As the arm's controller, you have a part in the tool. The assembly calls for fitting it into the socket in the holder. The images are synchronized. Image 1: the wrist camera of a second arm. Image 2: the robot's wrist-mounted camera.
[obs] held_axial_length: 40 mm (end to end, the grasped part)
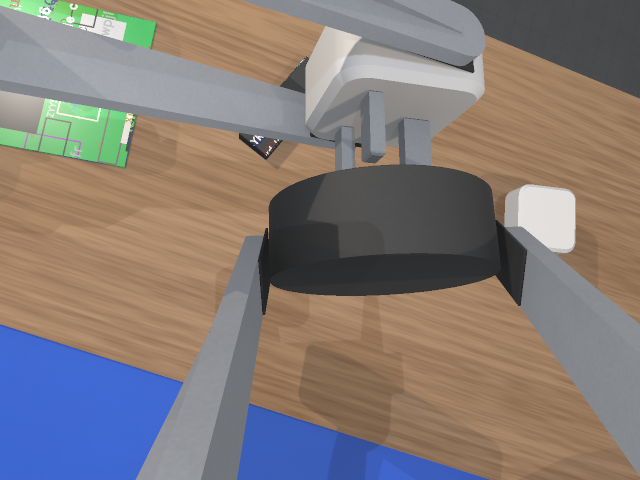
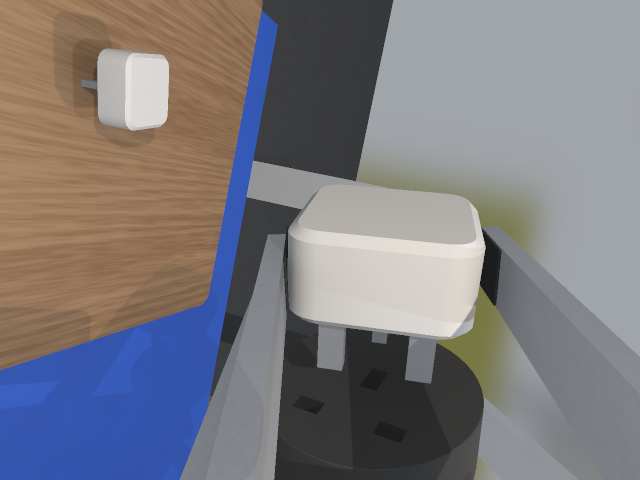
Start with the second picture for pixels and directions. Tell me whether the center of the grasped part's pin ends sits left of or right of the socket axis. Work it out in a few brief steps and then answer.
Leading end at (377, 351), socket at (363, 395)
Gap along the axis ≈ 8.3 mm
Pushed straight in, it lands at (376, 376)
Its miss has a component of 12.9 px right
Scale that way ≈ 3.76 px/mm
Offset = 12.9 / 3.76 = 3.4 mm
=> Right

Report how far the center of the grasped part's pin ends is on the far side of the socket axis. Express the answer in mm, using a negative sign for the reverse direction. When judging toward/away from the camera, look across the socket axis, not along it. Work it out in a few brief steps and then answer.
The second picture: leading end at (377, 351), socket at (363, 395)
The first picture: leading end at (391, 176), socket at (360, 206)
Let g be the gap along the axis, d the offset away from the second picture's camera, and s the offset to the right in the second picture
s ≈ 3.4 mm
In the second picture it looks 11.5 mm out along the axis: 0.78 g + 0.62 d - 0.01 s = 11.5
In the first picture it looks 8.8 mm across the axis (right is positive): 0.89 d + 0.45 s = 8.8
Solving: g = 8.3 mm, d = 8.2 mm
=> 8.2

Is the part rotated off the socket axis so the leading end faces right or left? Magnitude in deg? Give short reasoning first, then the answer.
Leading end at (377, 351)
30 mm back along its center line: (386, 248)
If it were straight, that would be at (380, 248)
The difference has a component of 5.8 px right
At about 4.09 px/mm, that's 5.8 / 4.09 = 1.4 mm
Its back end leans asin(1.4 / 30) = 3° that way, so its leading end points left
=> Left, 3°

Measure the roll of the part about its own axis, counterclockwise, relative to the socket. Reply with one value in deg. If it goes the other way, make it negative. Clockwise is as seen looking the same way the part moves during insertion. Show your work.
Across its leading end, its midline runs from (325, 344) to (431, 358)
Matched to the socket, that would run from (330, 336) to (428, 367)
So it's rolled about 16° counterclockwise
=> 16
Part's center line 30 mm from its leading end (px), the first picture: (387, 75)
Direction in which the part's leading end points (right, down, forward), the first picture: [0.01, 0.98, -0.20]
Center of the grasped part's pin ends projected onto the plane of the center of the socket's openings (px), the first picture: (393, 205)

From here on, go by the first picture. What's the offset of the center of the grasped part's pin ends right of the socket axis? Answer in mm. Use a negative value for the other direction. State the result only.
8.7

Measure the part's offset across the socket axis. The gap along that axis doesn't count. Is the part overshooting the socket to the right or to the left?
right

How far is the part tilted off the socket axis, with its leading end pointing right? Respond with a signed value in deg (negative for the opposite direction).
-2

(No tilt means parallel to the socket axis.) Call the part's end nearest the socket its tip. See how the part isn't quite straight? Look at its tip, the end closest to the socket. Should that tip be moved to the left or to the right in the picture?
Right

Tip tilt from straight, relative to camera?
2° away from the camera.

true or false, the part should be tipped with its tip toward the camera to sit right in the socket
true
